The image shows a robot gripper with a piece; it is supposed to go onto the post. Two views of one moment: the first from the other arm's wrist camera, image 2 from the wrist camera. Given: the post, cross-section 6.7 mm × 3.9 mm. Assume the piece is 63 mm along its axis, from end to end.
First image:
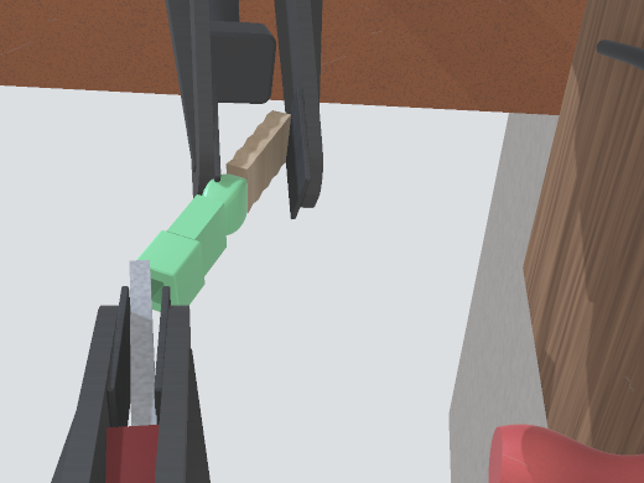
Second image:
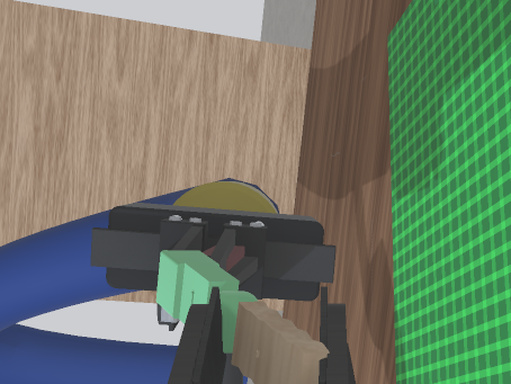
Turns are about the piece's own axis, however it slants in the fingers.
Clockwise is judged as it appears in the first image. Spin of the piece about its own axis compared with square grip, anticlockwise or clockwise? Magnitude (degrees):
9.9° anticlockwise

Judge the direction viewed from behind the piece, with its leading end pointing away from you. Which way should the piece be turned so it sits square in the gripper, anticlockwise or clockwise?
Anticlockwise

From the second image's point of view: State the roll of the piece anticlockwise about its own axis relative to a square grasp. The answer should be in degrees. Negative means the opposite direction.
-9.9

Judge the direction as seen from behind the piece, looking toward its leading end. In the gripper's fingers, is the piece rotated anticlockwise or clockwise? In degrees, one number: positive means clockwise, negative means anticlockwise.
9.9

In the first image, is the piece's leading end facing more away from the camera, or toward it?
Toward
